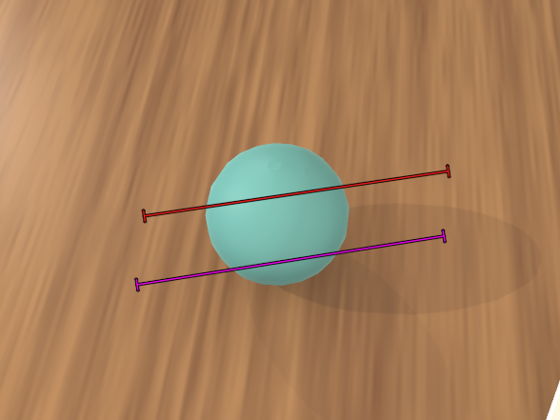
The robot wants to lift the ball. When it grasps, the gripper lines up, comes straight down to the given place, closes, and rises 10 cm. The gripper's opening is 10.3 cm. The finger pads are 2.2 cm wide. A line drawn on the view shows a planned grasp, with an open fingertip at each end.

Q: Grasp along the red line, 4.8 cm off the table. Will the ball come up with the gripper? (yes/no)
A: no
